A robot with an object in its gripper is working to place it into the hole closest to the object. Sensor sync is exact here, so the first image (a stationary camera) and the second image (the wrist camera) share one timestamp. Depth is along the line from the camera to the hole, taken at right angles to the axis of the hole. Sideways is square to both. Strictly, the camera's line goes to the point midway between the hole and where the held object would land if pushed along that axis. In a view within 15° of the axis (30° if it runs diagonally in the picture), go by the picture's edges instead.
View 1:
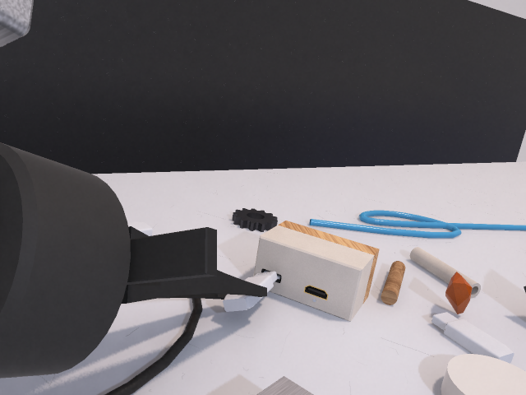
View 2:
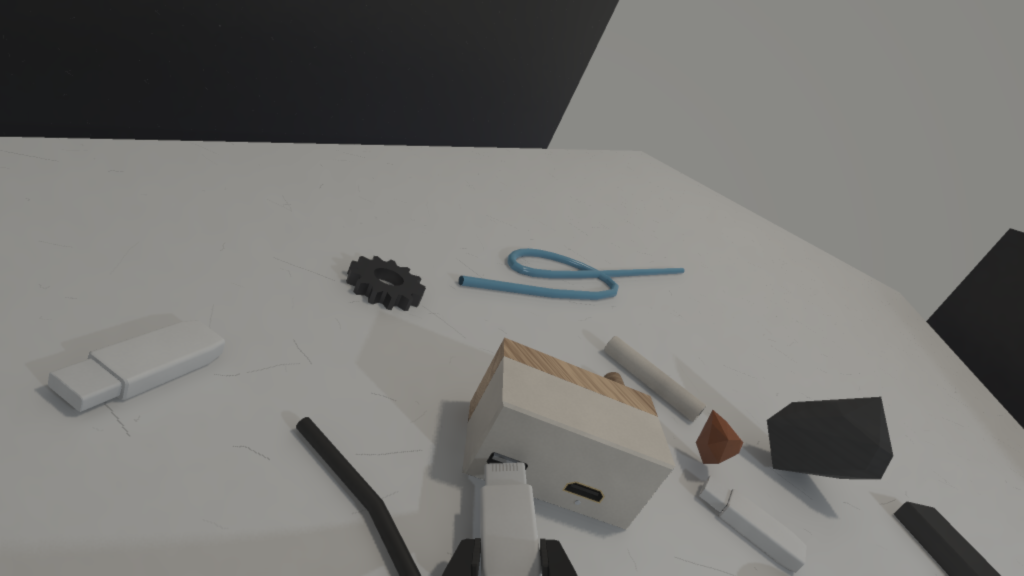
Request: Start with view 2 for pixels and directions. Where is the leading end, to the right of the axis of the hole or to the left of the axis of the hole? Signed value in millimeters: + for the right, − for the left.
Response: -1

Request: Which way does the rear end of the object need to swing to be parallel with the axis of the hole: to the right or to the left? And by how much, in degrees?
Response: Left, 3.6°

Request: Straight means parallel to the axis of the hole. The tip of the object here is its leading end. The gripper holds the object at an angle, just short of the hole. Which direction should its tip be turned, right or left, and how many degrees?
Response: Right, 3.6 degrees

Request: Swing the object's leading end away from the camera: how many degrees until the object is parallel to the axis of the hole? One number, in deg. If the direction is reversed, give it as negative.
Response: +0.6

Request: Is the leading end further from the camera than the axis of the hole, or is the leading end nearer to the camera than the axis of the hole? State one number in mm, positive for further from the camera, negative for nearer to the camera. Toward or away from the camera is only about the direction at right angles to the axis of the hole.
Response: -1

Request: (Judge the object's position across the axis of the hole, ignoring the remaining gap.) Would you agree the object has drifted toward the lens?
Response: Yes

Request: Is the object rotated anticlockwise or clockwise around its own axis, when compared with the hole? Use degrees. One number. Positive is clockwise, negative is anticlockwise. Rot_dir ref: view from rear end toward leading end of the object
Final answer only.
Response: -24.4

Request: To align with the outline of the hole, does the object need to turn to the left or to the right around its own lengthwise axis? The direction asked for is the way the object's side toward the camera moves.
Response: Right
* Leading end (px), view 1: [267, 276]
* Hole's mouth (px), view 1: [271, 275]
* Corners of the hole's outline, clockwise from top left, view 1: [261, 268], [282, 275], [280, 283], [260, 276]
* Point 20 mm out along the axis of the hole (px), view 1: [256, 286]
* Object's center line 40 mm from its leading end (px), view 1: [240, 300]
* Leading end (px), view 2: [504, 468]
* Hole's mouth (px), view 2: [507, 463]
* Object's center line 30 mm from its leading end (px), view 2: [509, 542]
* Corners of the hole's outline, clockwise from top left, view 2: [492, 451], [529, 464], [522, 476], [485, 463]
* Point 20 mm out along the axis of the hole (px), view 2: [506, 508]
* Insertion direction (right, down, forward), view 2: [0.00, -0.43, 0.90]
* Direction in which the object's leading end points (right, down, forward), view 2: [-0.06, -0.44, 0.90]
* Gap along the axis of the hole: 3 mm
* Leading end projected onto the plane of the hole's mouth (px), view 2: [504, 461]
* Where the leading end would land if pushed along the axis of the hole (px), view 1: [269, 274]

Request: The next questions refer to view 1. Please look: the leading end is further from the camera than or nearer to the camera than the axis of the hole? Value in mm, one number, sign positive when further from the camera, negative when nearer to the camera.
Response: 0

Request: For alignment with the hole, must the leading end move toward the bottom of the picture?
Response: Yes

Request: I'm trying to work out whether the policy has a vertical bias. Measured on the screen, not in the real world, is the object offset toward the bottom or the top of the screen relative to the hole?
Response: Top
